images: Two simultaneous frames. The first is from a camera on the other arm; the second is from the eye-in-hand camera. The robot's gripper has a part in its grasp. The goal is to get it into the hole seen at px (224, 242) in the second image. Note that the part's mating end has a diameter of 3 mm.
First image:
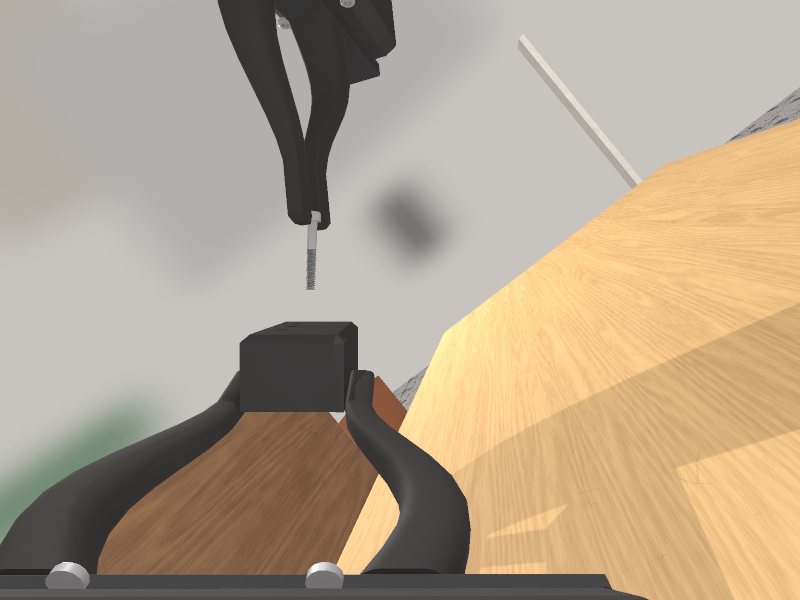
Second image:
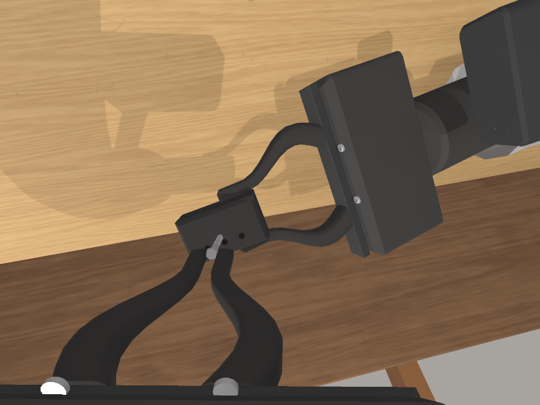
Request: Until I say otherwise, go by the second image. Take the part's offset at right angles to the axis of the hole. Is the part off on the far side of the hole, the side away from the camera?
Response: No

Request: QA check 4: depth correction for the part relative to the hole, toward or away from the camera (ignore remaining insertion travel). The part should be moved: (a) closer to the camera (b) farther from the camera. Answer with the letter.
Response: b

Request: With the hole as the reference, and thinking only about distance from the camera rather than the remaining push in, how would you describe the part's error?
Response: Closer to the camera than the target

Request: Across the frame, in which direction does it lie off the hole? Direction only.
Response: left

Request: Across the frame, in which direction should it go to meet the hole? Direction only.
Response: right

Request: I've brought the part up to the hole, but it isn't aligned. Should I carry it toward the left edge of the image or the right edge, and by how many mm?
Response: The right edge, 2.9 mm

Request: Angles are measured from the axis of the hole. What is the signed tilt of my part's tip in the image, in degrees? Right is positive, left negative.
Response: 3°
